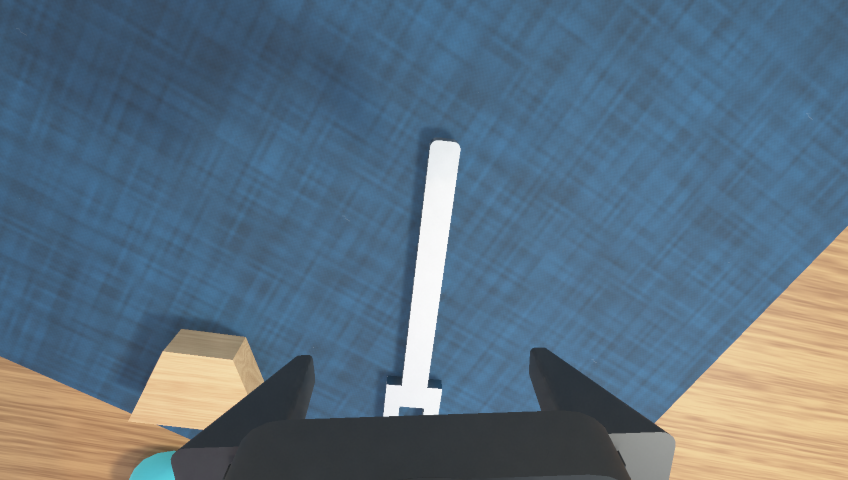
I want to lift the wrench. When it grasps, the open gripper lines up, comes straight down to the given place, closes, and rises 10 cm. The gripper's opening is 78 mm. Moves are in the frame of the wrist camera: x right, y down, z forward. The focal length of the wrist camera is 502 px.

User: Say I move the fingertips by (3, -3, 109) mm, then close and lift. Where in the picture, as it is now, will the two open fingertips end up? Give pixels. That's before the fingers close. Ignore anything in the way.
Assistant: (360, 315) and (495, 311)

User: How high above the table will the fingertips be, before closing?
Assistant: 6 mm

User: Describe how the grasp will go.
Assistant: It's held firmly, and lifts cleanly.

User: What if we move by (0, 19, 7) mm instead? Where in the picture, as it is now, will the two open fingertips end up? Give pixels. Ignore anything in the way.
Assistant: (318, 414) and (525, 407)

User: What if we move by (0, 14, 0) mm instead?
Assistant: (315, 408) and (530, 401)

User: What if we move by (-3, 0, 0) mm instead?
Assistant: (304, 368) and (519, 361)

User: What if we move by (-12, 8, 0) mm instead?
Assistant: (280, 389) and (496, 382)

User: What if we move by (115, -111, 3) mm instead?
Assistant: (628, 65) and (839, 59)

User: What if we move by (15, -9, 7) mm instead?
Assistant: (357, 339) and (564, 332)

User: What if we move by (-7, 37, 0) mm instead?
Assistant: (295, 471) and (510, 463)

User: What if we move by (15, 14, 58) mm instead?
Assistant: (372, 366) and (535, 361)
